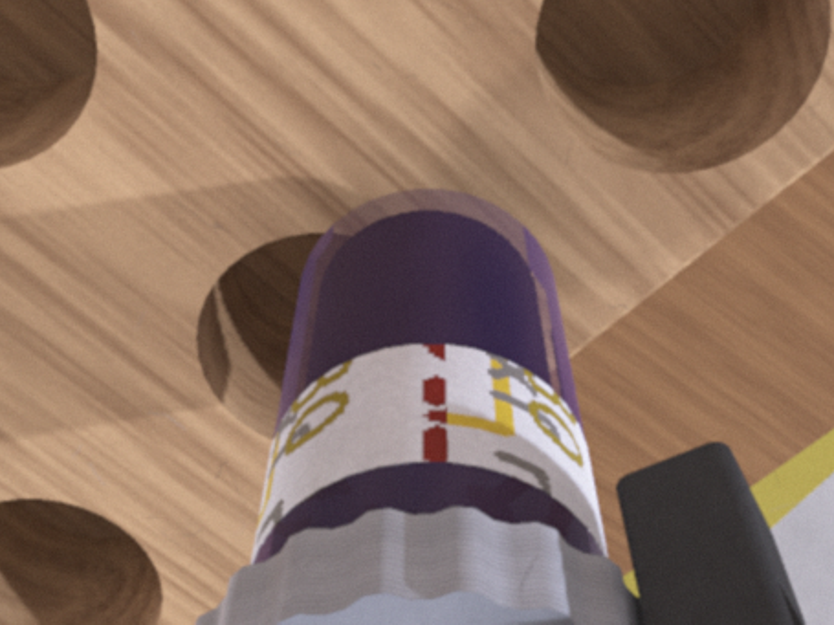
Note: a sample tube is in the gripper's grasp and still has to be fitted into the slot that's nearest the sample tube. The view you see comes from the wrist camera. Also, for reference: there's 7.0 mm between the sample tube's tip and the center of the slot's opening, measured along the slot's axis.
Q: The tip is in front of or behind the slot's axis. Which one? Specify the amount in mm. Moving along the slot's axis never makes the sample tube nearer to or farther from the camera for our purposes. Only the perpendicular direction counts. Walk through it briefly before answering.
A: Tip at [427, 299], slot at [327, 347]
Gap along the axis ≈ 7.0 mm
Pushed straight in, it lands at [427, 267]
Its miss has a component of 85.9 px toward the viewer
Scale that way ≈ 7.24 px/mm
Offset = 85.9 / 7.24 = 11.9 mm
Final answer: 11.9 mm in front
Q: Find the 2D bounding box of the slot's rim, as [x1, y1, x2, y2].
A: [196, 233, 456, 451]
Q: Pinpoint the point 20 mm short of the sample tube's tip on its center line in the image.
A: [428, 407]
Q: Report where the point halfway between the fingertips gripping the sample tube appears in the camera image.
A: [423, 611]
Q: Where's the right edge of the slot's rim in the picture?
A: [456, 355]
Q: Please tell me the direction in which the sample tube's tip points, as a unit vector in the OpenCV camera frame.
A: [0.00, -0.44, 0.90]
